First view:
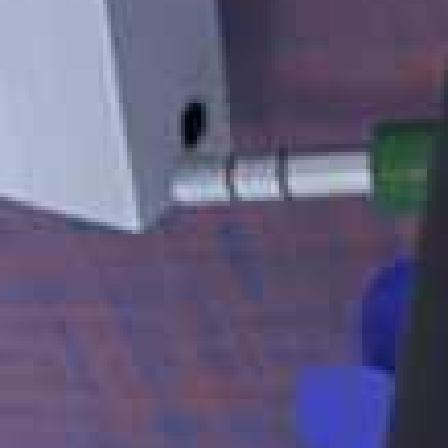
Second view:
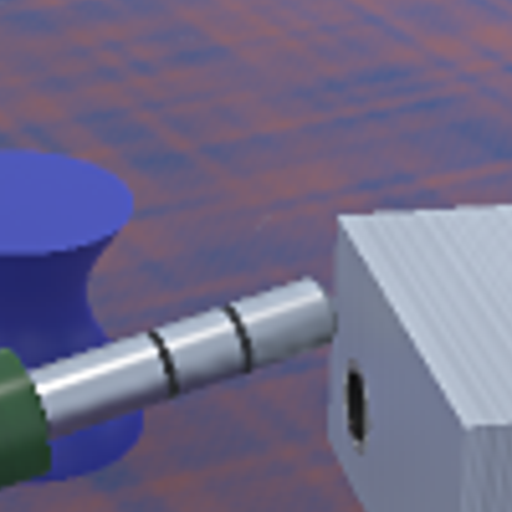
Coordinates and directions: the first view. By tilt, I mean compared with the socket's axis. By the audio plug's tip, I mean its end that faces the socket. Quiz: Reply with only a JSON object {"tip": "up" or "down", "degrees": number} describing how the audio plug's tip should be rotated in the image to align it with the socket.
{"tip": "up", "degrees": 15}

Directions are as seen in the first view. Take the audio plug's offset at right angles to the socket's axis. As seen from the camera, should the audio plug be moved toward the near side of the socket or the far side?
far

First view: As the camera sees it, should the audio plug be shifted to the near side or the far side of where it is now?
the far side

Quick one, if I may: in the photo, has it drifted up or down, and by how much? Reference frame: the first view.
Down, 8.2 mm

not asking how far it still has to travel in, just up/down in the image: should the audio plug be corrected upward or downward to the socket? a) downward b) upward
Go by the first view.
b
